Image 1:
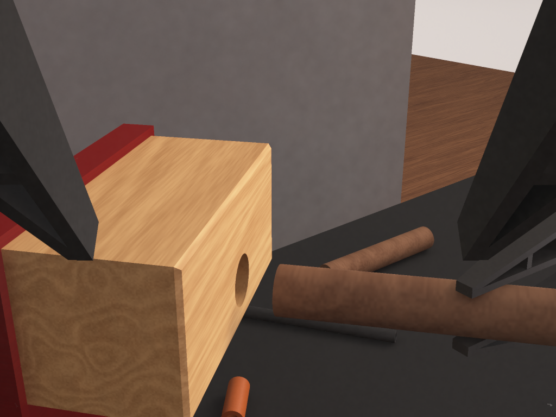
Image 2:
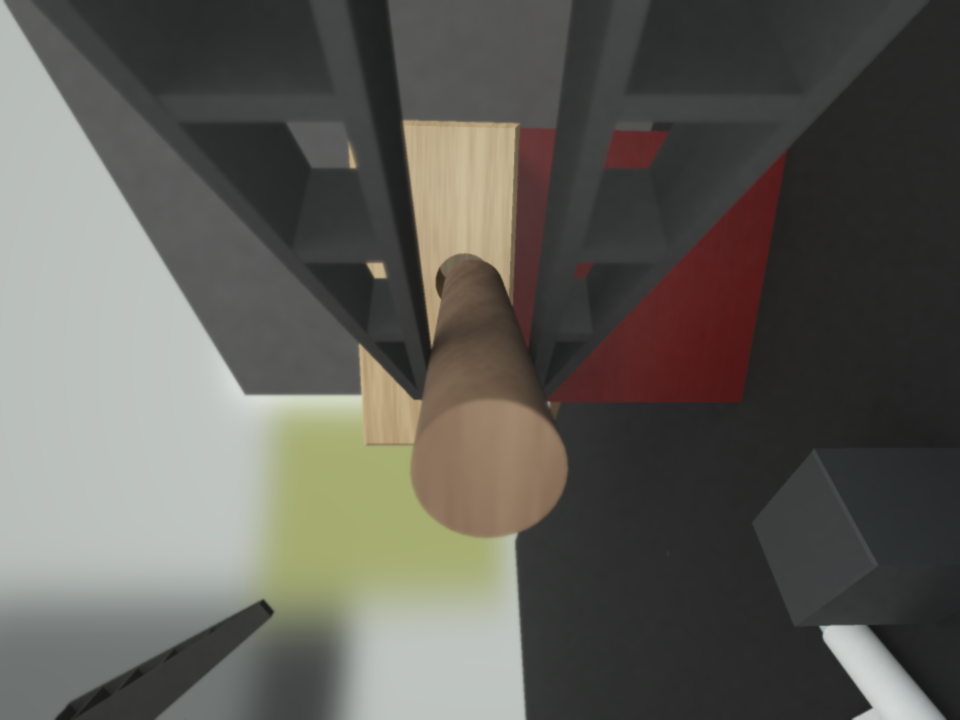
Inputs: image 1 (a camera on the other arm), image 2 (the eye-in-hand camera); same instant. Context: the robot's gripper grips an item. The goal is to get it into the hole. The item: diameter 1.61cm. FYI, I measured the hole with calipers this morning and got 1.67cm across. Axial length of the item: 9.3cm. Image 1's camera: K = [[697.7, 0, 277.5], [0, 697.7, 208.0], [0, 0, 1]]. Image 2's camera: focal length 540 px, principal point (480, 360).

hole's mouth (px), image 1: (242, 280)
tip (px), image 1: (278, 290)
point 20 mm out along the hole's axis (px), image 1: (306, 286)
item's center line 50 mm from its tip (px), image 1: (445, 306)
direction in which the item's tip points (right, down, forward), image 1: [-0.97, -0.07, 0.22]
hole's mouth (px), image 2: (464, 282)
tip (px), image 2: (473, 289)
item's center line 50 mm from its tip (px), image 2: (478, 345)
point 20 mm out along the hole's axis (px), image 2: (466, 296)
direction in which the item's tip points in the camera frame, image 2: [-0.03, -0.32, 0.95]
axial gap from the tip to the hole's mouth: 1.14 cm
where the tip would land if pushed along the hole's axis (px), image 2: (472, 282)
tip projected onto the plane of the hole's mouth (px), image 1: (242, 286)
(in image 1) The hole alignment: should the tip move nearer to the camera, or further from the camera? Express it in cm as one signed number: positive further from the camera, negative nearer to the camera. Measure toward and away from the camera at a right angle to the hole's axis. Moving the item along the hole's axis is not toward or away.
-0.12
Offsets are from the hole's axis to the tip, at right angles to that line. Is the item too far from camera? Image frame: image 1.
Yes
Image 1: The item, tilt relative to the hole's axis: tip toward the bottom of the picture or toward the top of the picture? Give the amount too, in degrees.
down, 1°
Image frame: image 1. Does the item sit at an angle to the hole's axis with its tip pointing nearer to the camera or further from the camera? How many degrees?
further, 1°
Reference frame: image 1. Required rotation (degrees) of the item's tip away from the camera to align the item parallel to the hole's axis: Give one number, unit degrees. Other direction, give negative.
-1
